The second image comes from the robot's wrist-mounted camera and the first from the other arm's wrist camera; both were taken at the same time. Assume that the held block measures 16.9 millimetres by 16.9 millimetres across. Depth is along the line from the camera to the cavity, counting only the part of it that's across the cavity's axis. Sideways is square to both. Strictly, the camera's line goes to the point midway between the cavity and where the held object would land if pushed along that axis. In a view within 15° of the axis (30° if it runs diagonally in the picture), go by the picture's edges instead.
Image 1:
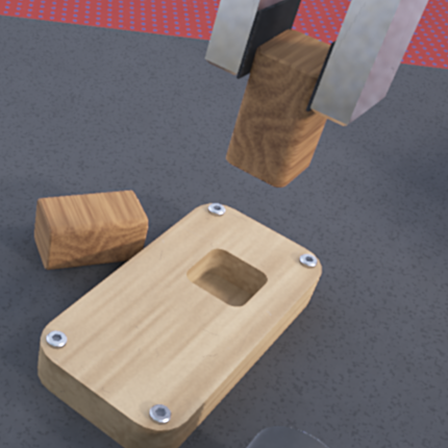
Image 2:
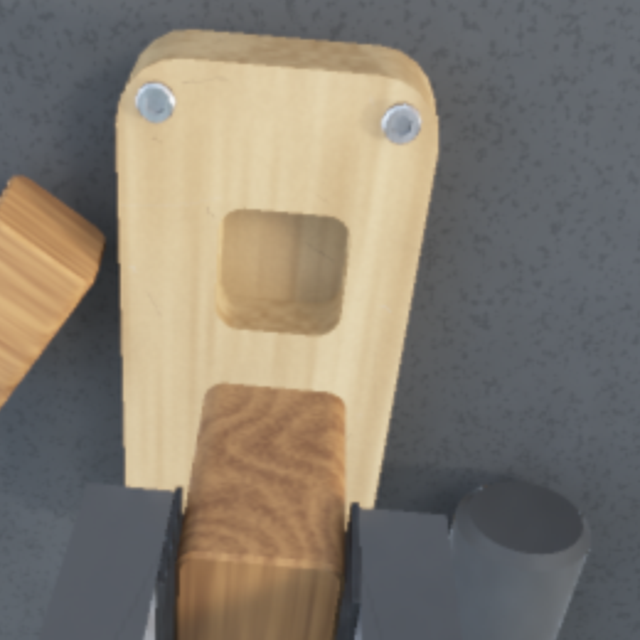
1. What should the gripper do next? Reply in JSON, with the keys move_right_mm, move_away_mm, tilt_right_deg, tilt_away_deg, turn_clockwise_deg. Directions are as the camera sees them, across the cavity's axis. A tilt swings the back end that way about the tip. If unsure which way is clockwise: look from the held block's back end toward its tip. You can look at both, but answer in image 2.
{"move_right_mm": -0.8, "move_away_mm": -0.8, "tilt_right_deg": 0, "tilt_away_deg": 0, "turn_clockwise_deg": 0}
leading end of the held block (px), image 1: (267, 162)
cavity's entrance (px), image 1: (227, 276)
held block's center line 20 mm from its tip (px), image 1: (290, 92)
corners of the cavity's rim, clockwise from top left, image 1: (181, 275), (216, 245), (272, 277), (238, 311)
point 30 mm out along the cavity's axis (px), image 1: (254, 194)
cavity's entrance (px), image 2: (281, 275)
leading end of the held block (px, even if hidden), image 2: (271, 444)
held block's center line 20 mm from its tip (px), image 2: (261, 552)
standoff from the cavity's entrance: 41.2 mm
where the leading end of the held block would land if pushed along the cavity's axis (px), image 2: (286, 280)
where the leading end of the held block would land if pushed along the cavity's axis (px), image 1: (228, 279)

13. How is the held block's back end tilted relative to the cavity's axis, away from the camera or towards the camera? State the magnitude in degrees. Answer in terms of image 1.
0°
